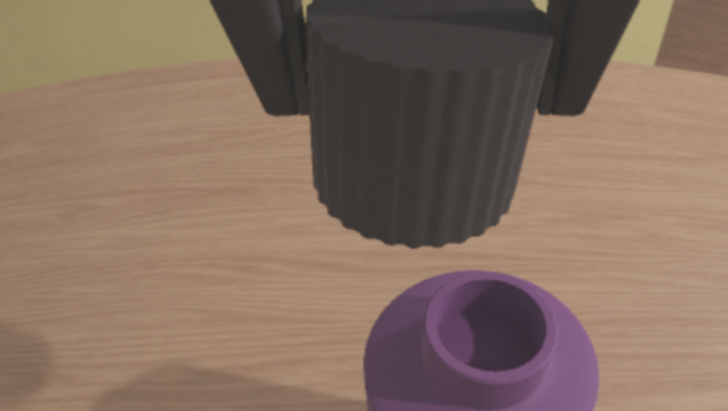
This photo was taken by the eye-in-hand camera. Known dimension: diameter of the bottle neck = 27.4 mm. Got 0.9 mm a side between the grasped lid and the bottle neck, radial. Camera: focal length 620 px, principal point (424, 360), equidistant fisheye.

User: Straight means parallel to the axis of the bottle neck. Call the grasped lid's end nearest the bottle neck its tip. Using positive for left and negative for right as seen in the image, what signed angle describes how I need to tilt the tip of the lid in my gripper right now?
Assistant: -3°

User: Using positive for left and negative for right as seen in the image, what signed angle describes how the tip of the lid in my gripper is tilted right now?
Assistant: 3°

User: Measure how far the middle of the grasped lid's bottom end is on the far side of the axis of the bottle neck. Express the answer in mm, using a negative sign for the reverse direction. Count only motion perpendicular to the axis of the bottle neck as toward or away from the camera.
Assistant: 9.1

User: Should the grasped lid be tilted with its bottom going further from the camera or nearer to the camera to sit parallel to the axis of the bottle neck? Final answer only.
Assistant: further

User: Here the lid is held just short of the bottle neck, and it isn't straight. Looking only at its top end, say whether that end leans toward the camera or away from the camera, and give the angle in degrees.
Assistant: Away from the camera, 2°

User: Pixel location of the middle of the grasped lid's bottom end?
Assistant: (414, 175)

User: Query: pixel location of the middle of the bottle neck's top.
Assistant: (491, 323)

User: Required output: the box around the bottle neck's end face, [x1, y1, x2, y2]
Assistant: [426, 272, 555, 380]

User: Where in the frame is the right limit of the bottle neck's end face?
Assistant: (556, 330)

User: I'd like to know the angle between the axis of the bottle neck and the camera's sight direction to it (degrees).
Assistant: 36°

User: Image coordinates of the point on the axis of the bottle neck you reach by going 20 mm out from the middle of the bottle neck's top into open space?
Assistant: (505, 257)

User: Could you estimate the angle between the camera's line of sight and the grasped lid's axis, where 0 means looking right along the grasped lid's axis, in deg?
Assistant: 50°

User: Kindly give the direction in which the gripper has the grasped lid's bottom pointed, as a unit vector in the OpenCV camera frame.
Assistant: [-0.08, 0.54, 0.84]

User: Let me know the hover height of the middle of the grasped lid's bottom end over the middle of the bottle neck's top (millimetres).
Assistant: 28.6 mm

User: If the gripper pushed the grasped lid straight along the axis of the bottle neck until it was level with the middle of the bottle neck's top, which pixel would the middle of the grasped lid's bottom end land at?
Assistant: (412, 278)

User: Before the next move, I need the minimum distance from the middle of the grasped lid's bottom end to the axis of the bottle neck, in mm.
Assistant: 19.4 mm
